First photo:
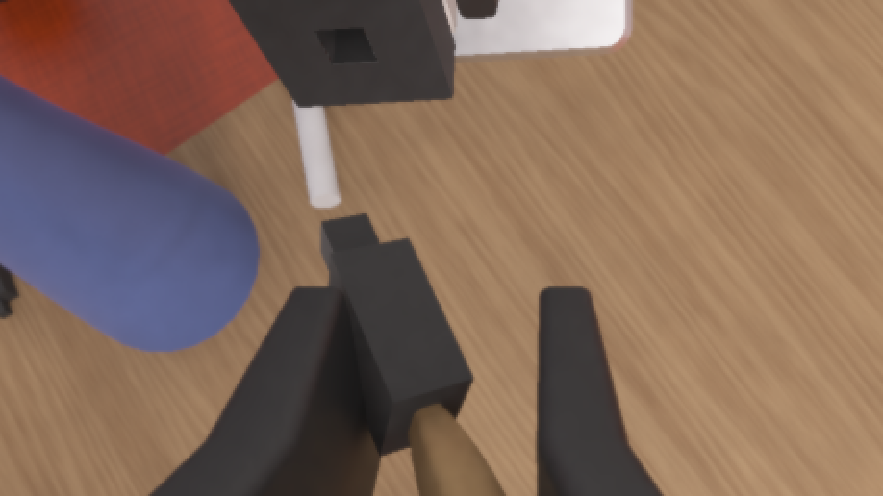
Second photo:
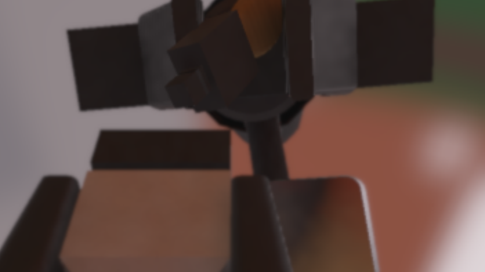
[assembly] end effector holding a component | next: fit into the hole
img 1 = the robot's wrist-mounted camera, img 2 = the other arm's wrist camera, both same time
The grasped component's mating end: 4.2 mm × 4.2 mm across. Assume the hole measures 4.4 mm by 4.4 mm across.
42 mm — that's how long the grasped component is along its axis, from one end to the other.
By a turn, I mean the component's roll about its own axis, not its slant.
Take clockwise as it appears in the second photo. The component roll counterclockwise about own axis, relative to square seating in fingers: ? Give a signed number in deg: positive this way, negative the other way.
18.3
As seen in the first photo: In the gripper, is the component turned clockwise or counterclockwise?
clockwise
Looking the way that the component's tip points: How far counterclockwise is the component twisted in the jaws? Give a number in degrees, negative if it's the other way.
-18.3
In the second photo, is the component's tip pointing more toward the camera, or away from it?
toward
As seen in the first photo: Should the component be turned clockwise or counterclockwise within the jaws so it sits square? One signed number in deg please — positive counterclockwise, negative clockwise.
18.3
